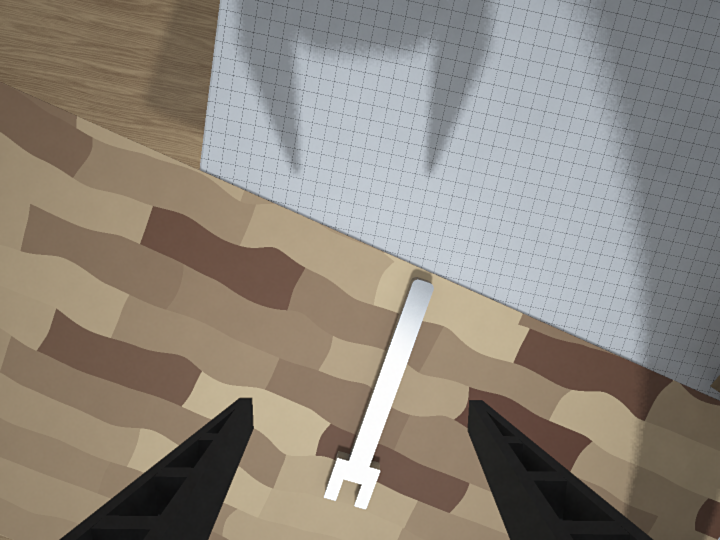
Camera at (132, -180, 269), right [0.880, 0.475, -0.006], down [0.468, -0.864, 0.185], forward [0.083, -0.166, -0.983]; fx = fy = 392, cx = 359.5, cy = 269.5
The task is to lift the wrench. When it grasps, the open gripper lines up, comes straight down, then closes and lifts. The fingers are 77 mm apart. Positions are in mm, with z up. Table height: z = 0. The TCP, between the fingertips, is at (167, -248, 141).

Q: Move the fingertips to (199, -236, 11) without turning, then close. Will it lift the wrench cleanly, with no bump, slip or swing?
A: No.

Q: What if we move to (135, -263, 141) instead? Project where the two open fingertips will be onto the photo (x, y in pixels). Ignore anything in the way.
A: (152, 406) and (368, 408)

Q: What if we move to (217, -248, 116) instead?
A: (373, 433) and (553, 435)

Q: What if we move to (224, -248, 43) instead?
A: (379, 366) and (504, 368)

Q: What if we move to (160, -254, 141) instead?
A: (227, 417) and (442, 419)

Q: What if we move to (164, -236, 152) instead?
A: (250, 398) and (487, 400)

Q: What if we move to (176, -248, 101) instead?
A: (294, 374) and (462, 376)

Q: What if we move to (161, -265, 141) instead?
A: (218, 441) and (429, 444)

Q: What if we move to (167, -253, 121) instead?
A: (261, 396) and (449, 398)
